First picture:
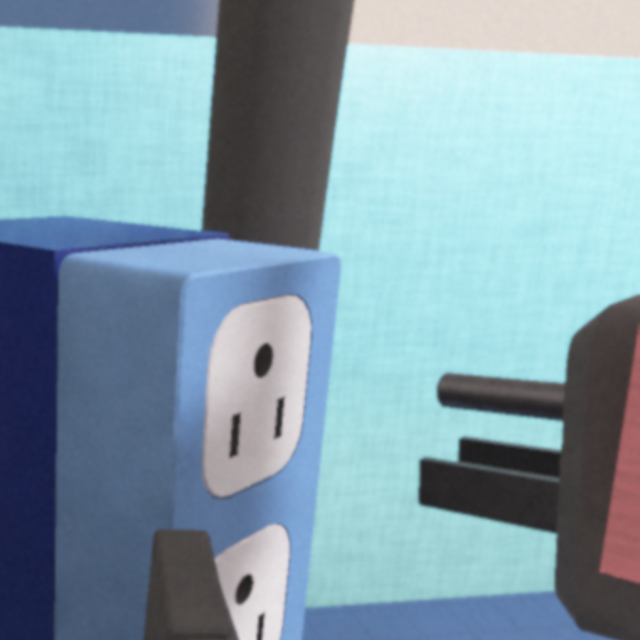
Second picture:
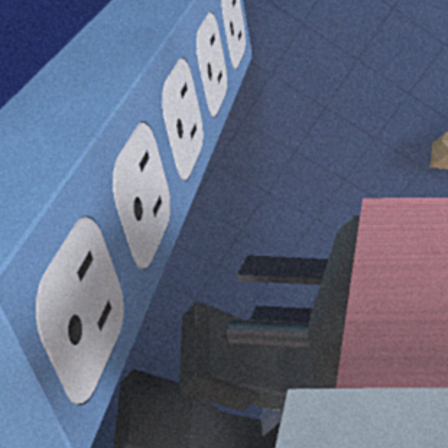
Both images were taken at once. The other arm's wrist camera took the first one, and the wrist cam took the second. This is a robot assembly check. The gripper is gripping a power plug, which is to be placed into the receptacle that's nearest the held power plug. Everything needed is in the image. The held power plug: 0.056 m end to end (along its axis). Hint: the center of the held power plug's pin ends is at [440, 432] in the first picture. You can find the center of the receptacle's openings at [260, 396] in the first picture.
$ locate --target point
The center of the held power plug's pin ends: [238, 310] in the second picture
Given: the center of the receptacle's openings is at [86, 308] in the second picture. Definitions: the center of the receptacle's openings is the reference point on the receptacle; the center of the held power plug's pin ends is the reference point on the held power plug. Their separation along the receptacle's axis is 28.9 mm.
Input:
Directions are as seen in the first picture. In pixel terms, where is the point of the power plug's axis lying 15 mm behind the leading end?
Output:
[563, 449]
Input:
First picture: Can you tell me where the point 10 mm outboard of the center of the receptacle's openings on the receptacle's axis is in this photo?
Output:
[316, 411]
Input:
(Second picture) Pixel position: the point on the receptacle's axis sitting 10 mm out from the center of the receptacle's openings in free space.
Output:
[139, 306]
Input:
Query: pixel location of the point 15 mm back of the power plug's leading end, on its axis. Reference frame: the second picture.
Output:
[316, 314]
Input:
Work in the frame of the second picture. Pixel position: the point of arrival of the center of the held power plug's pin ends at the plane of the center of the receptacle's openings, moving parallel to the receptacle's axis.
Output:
[83, 316]
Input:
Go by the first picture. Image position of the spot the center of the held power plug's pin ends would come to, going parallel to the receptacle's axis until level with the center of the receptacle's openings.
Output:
[260, 385]
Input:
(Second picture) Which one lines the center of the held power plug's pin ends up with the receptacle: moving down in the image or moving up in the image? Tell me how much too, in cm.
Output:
Up, 0.15 cm
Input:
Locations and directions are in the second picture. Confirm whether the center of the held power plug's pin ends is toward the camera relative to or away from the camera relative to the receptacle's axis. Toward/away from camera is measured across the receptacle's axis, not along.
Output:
Toward
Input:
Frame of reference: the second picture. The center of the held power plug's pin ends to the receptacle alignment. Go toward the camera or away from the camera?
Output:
Away
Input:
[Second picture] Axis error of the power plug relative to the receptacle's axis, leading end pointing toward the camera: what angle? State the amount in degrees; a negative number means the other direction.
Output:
-4.9
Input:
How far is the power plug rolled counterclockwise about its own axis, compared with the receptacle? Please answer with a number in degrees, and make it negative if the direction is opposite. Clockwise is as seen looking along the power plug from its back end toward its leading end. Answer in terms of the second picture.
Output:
-0.9
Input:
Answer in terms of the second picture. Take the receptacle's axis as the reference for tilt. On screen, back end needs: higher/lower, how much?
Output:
Higher, 5.0°
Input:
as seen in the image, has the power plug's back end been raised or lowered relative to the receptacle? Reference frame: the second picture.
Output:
it's been lowered.
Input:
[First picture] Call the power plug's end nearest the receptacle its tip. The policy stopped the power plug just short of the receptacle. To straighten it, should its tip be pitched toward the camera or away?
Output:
Its tip should be pitched toward the camera.
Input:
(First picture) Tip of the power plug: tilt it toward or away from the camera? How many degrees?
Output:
Toward, 2.8°
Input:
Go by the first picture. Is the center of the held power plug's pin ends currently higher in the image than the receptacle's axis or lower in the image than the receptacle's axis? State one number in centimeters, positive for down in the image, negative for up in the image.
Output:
-0.16
